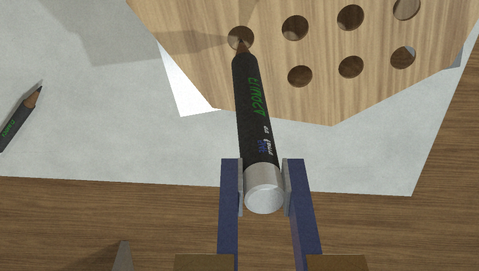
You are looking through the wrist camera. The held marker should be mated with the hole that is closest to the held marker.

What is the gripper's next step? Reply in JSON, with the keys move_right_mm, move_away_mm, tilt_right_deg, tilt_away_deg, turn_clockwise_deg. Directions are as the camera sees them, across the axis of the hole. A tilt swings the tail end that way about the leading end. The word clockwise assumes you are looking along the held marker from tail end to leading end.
{"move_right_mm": 0.1, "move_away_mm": -0.1, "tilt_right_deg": 0, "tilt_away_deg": 0, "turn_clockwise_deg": 0}
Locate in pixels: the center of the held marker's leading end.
(240, 40)
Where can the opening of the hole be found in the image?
(240, 38)
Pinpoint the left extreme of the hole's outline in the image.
(227, 40)
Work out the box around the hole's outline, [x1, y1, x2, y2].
[227, 25, 254, 51]
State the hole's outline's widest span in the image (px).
27 px
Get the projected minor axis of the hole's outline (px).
25 px
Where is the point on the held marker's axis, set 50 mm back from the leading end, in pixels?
(247, 82)
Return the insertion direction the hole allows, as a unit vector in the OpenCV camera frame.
[-0.06, -0.60, 0.80]
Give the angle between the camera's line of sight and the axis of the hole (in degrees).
24 degrees
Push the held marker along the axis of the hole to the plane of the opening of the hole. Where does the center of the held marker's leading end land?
(240, 38)
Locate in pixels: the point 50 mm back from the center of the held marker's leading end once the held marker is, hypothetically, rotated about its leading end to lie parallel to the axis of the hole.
(247, 82)
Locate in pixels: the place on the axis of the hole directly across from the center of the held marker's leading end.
(241, 40)
